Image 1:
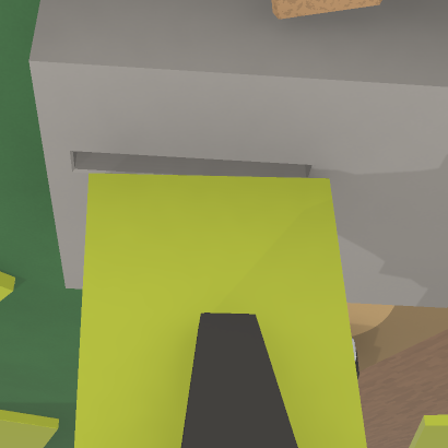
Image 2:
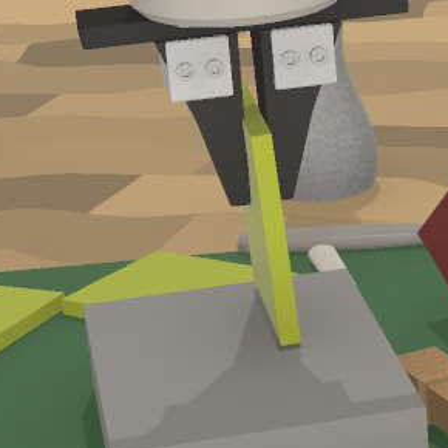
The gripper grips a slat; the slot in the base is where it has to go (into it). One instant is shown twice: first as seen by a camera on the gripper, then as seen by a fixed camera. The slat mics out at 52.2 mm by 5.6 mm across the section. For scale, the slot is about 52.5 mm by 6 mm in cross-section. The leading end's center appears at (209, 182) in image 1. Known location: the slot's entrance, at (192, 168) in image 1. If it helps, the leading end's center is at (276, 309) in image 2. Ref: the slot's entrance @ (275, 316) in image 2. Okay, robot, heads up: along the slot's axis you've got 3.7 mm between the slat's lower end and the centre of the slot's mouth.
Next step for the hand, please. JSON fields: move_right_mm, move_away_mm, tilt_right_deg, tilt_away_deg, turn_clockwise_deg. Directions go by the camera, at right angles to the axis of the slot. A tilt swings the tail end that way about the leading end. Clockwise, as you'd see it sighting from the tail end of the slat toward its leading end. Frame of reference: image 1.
{"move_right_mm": -3.7, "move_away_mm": -0.3, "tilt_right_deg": -2, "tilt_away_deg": -3, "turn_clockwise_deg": 0}
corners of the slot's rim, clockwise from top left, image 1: (72, 152), (312, 166), (306, 184), (74, 170)
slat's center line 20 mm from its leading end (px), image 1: (212, 261)
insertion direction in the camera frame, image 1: [0.03, -0.87, 0.50]
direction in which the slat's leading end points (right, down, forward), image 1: [-0.01, -0.89, 0.45]
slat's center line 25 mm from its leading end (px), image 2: (265, 231)
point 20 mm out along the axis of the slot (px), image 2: (269, 253)
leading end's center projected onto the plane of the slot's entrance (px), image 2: (277, 320)
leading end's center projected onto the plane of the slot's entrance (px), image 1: (209, 169)
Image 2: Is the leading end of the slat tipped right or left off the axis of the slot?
right
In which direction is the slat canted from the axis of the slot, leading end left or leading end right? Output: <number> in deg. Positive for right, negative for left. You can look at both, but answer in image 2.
2
